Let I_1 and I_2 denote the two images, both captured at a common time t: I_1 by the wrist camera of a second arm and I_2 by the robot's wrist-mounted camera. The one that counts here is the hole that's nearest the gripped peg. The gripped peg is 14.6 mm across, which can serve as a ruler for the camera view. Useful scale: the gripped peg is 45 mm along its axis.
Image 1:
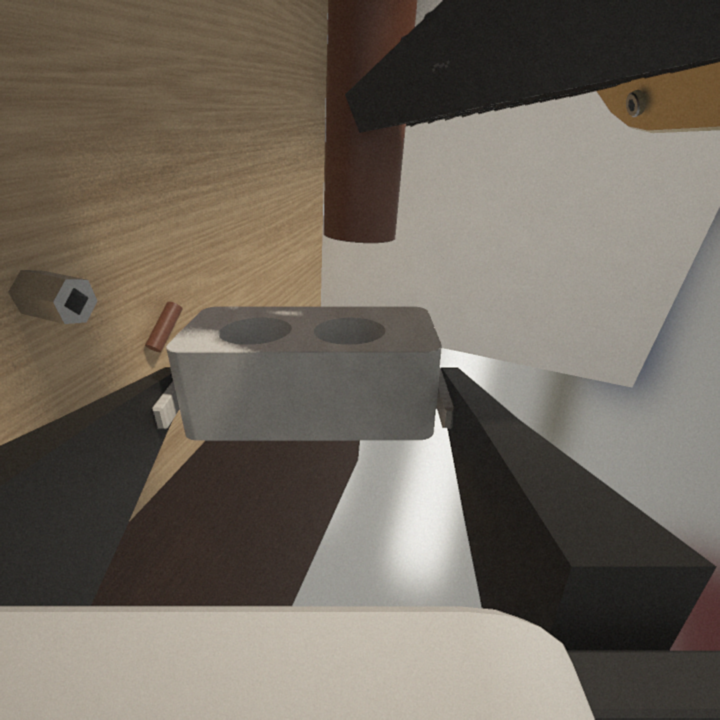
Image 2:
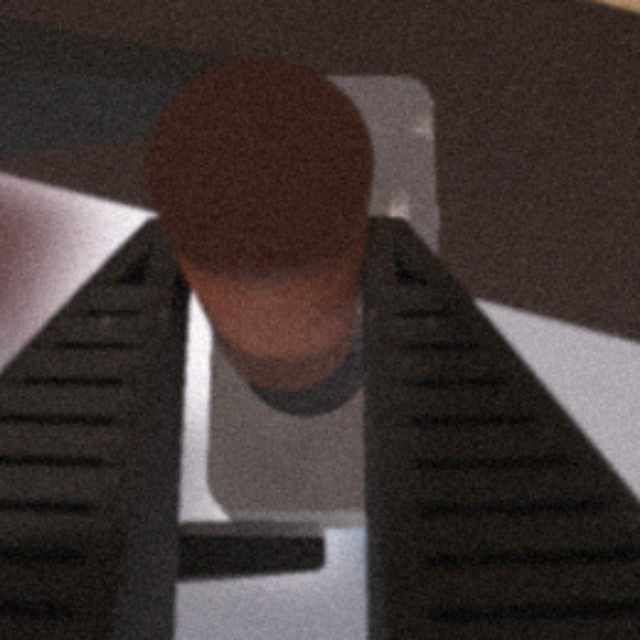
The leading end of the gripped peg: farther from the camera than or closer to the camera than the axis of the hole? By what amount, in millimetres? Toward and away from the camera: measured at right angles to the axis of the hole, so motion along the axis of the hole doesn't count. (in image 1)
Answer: 2 mm closer

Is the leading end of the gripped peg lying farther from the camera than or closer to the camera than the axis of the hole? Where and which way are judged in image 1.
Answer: Closer

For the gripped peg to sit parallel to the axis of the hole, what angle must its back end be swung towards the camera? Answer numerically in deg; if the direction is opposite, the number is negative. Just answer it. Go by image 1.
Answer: -0.2

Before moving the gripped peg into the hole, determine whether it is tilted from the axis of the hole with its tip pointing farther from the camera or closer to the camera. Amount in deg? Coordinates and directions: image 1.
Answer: 0.2° farther

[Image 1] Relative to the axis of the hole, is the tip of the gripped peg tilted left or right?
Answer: Left

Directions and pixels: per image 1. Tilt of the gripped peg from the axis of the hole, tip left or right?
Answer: Left
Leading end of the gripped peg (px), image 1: (359, 235)
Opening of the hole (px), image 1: (349, 330)
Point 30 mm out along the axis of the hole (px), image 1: (347, 188)
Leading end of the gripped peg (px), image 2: (284, 320)
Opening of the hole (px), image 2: (305, 351)
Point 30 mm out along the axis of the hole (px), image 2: (301, 271)
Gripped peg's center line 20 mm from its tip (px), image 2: (276, 268)
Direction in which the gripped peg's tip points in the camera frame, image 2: [-0.02, 0.25, 0.97]
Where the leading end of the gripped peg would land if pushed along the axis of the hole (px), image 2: (290, 369)
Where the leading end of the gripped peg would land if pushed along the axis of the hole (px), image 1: (359, 333)
